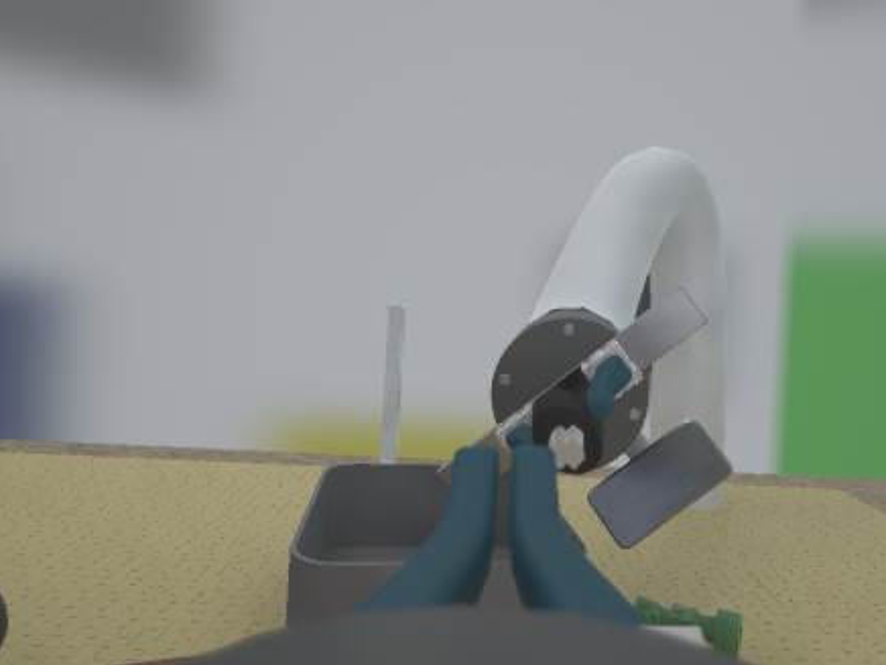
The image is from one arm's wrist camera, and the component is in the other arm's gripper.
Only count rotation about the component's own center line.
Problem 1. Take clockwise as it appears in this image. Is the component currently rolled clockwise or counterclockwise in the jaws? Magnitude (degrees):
counterclockwise, 10 degrees

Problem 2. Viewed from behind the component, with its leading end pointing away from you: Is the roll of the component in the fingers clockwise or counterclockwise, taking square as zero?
clockwise
